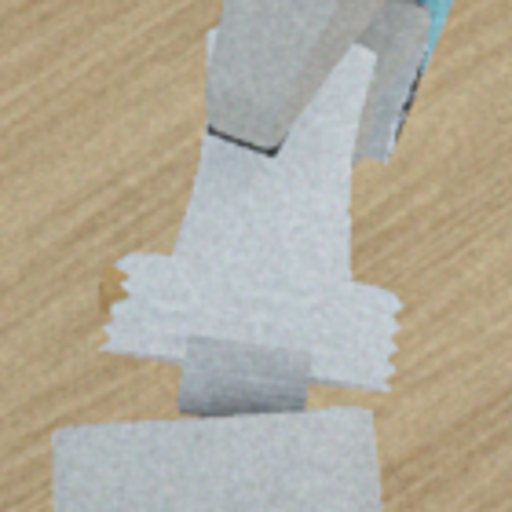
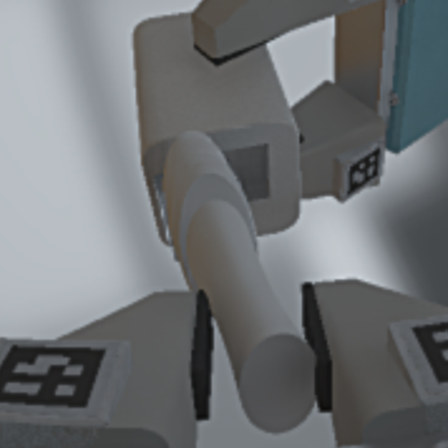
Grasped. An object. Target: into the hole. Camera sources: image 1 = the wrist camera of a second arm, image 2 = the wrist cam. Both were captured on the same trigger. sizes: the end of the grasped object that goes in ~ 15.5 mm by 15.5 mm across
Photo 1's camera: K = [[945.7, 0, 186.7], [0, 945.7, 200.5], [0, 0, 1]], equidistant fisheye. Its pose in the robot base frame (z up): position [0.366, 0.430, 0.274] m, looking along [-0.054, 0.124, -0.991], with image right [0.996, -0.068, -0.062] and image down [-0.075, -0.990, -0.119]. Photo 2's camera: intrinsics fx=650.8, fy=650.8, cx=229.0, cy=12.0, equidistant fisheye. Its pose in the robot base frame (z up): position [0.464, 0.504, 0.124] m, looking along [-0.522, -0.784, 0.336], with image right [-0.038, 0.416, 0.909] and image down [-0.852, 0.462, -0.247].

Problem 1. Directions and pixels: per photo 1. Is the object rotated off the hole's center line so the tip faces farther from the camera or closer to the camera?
farther
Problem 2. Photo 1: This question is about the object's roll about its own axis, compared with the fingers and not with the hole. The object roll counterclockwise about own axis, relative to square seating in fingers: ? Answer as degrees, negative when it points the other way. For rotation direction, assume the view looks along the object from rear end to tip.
3
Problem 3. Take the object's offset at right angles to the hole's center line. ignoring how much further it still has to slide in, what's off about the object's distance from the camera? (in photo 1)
it's too far
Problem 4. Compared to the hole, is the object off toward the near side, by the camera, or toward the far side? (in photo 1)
Toward the far side, 8 mm.
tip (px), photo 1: (238, 422)
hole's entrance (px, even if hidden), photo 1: (242, 435)
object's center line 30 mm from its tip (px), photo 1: (270, 200)
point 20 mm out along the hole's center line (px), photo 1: (230, 278)
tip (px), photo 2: (195, 195)
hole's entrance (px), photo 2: (229, 179)
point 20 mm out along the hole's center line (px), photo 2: (246, 254)
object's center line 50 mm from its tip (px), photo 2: (274, 374)
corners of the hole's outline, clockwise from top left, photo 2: (185, 158), (267, 144), (270, 198), (194, 211)
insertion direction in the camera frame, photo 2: [-0.16, -0.52, 0.84]
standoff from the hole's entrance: 3 mm
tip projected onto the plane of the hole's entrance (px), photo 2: (194, 186)
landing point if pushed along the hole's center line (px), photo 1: (239, 443)
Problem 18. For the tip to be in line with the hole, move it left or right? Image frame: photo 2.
right
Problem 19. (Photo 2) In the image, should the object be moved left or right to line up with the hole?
Right
